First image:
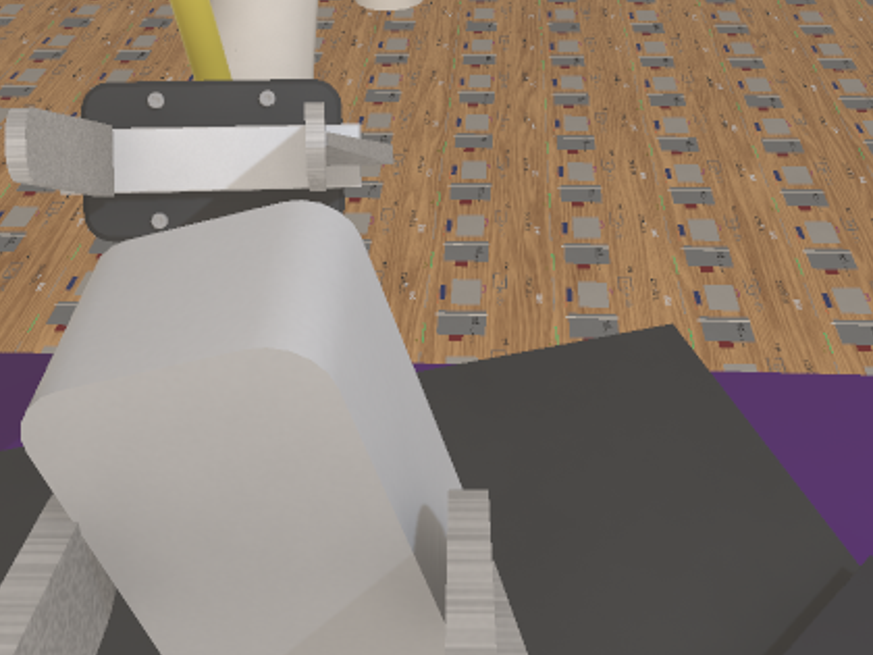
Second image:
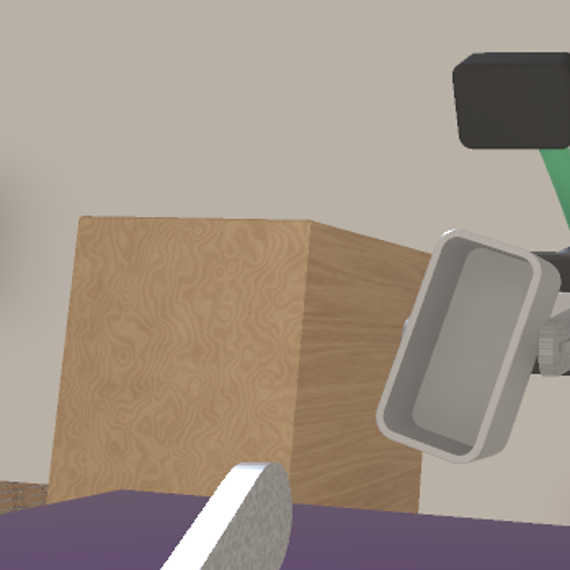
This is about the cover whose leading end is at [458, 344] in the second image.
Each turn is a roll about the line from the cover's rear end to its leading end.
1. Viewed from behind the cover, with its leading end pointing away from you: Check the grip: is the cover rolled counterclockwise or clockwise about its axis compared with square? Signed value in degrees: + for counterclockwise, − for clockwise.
15.9

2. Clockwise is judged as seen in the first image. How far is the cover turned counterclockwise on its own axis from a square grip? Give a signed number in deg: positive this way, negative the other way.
15.9
